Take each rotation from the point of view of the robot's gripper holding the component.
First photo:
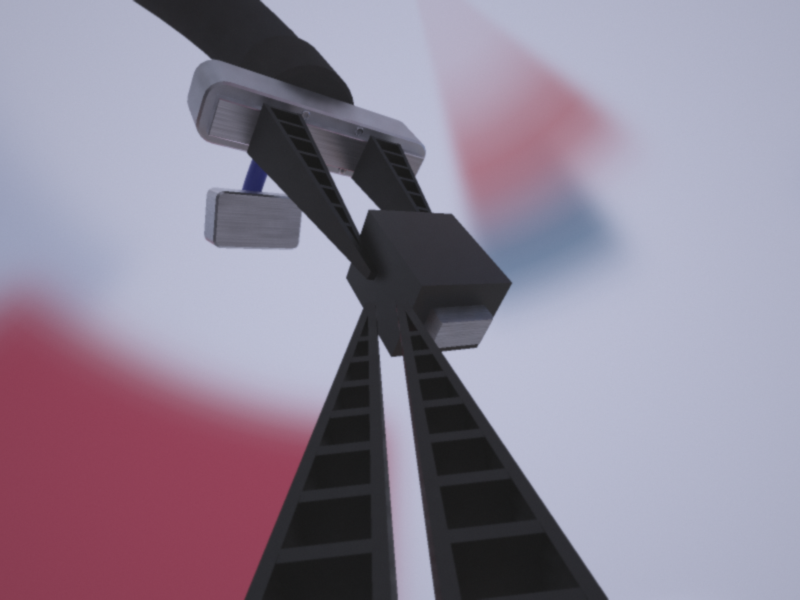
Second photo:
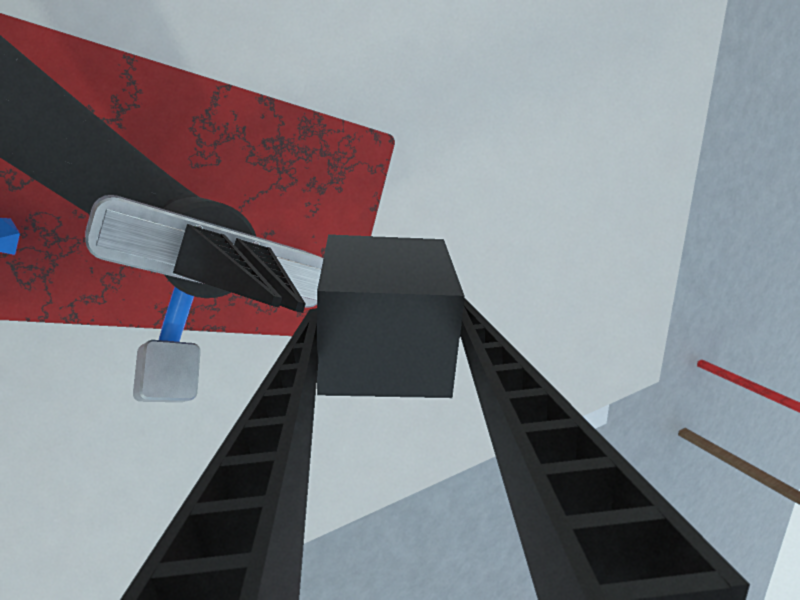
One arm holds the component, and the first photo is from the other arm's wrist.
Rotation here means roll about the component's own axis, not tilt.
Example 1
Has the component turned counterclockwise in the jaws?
No
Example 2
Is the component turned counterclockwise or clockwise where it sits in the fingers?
Clockwise
